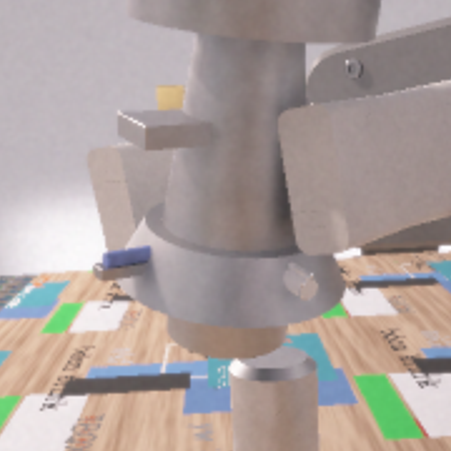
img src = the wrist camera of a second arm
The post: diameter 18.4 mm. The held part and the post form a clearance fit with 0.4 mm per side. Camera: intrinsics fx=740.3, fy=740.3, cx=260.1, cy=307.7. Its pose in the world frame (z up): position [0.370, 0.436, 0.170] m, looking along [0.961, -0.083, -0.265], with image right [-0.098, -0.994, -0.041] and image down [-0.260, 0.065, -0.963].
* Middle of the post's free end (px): (272, 356)
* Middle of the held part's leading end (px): (226, 329)
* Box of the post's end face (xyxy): [238, 345, 307, 368]
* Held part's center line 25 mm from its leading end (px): (237, 204)
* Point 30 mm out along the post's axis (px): (267, 212)
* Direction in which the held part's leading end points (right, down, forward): [-0.09, 0.89, 0.45]
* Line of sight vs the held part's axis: 62 degrees
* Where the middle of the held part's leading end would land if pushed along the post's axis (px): (229, 377)
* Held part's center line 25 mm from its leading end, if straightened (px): (219, 197)
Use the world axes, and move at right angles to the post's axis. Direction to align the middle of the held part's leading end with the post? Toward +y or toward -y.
-y
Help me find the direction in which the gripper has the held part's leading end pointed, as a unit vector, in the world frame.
[0.21, 0.11, -0.97]
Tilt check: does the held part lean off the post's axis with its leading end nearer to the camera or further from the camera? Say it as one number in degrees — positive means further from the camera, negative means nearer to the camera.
11
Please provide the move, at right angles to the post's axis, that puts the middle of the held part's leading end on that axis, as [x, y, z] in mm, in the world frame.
[10.1, -9.6, 0.0]
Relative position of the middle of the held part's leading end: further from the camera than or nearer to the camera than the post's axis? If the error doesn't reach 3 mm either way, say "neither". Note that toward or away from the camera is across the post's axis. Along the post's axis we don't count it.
Nearer
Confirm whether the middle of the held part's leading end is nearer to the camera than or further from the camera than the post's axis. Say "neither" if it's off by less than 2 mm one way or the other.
Nearer
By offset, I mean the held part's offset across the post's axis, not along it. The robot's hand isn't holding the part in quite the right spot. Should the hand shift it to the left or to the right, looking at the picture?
It should shift it to the right.
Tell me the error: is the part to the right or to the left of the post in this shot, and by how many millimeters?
To the left, 8.8 millimeters
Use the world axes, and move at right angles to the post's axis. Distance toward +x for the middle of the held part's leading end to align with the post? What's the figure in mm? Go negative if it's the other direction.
10.1
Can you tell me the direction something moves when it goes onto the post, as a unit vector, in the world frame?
[0.00, 0.00, -1.00]
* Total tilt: 14 degrees
